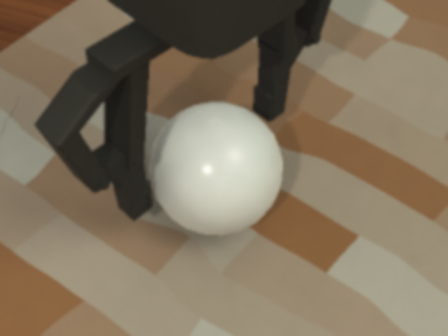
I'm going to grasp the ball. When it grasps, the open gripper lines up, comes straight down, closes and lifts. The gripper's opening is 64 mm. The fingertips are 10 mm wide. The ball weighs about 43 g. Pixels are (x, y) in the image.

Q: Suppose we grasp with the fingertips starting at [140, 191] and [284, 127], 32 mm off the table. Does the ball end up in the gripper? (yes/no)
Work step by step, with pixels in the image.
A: Way in: clear.
The fingers overlap it by 20 mm from their tips.
Width at the pads: 48 mm
Once gripped, the pads press on it about 10° from head-on.
Weight: about 43 g
Center of mass: [215, 168], 1 mm horizontally from the middle of where it's gripped
The pads can hold that.
Answer: yes
